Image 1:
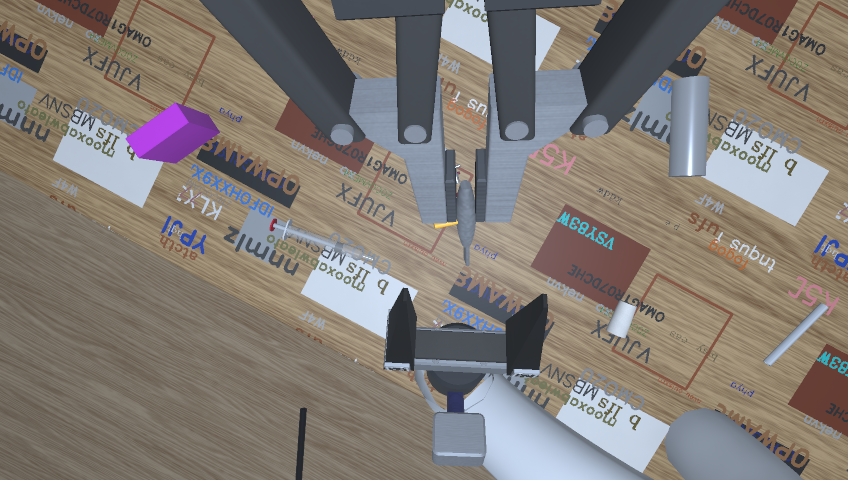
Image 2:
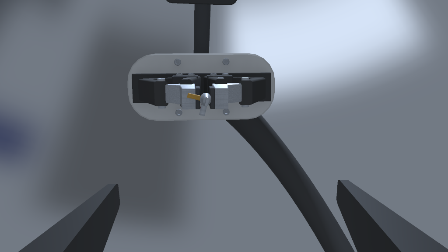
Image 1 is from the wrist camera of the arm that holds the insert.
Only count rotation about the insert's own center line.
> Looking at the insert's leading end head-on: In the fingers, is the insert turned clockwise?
Yes
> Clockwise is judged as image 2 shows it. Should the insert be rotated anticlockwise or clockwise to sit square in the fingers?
Anticlockwise
